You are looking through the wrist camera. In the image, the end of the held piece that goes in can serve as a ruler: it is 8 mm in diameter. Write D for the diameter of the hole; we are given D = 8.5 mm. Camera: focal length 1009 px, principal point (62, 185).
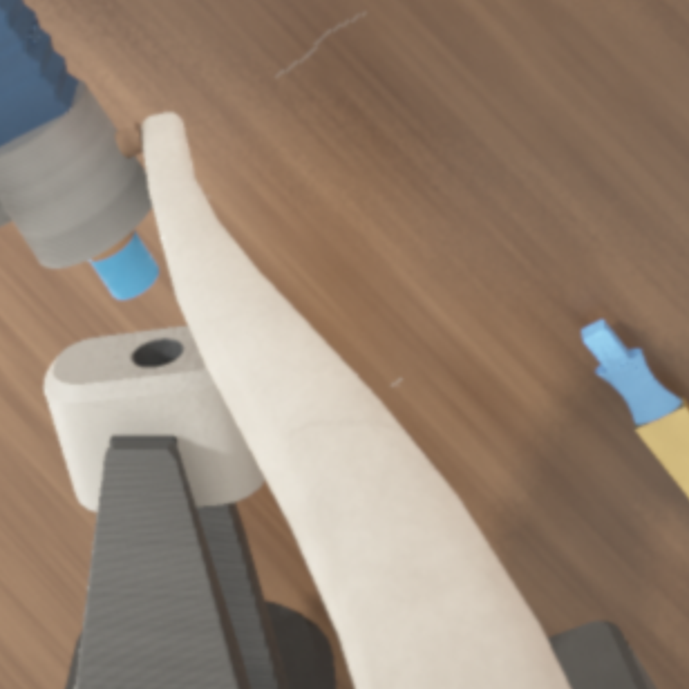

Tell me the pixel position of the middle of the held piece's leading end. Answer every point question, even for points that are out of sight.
(136, 282)

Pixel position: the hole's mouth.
(157, 352)

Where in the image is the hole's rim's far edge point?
(154, 340)

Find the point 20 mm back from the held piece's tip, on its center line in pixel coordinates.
(66, 176)

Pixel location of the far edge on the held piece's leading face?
(133, 269)

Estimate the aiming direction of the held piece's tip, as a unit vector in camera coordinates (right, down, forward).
[0.52, 0.78, 0.35]

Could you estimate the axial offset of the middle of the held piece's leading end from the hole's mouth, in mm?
18.1

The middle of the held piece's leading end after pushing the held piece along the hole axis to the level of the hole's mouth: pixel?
(162, 384)

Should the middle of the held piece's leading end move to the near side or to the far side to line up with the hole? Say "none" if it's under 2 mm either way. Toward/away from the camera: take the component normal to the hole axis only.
Far side

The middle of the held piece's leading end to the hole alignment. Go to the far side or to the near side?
Far side

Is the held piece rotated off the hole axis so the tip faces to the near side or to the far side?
Far side

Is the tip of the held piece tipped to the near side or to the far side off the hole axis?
Far side

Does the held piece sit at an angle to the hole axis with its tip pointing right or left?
Right
